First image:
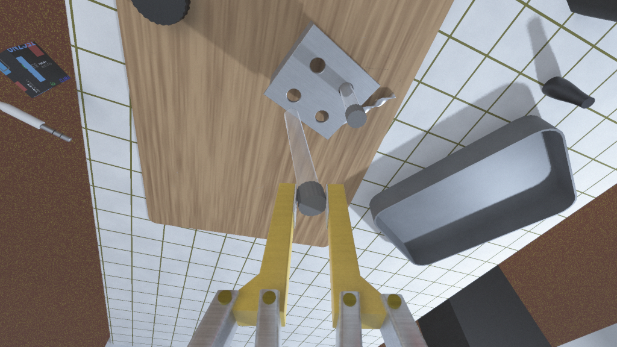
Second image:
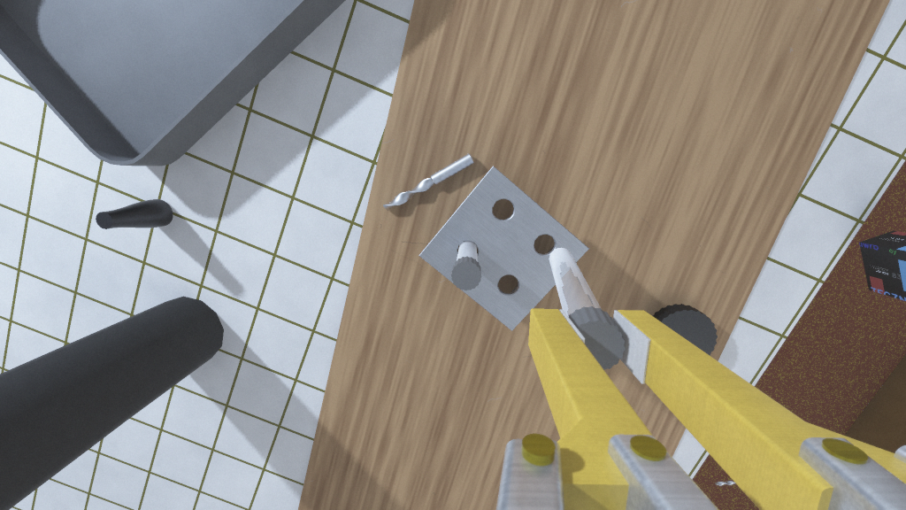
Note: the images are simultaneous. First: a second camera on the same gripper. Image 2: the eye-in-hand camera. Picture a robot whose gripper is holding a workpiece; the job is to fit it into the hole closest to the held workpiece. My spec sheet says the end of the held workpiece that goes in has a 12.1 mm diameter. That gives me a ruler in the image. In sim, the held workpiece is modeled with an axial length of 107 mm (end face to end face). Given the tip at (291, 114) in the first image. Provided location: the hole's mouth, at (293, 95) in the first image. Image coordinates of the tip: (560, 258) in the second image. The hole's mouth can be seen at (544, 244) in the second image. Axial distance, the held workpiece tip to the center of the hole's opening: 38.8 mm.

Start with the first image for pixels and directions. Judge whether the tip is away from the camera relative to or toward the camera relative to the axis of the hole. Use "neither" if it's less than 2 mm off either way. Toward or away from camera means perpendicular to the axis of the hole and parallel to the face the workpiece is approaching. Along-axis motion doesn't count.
neither

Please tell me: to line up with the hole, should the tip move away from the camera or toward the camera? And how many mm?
toward, 0.3 mm

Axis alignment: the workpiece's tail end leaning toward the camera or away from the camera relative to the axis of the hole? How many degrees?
toward, 1 degree

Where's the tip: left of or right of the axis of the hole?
left

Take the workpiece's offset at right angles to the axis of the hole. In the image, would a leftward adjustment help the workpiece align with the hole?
No
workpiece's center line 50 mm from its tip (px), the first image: (299, 146)
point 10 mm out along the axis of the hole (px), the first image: (293, 100)
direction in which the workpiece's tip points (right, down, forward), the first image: [-0.15, -0.61, 0.78]
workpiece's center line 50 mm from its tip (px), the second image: (571, 285)
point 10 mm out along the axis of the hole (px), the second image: (547, 248)
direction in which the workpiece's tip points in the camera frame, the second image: [0.18, -0.22, 0.96]
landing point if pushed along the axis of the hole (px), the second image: (546, 244)
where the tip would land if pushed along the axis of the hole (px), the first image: (292, 96)

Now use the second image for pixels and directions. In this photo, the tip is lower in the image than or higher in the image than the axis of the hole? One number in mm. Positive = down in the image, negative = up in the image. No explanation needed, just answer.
-0.2
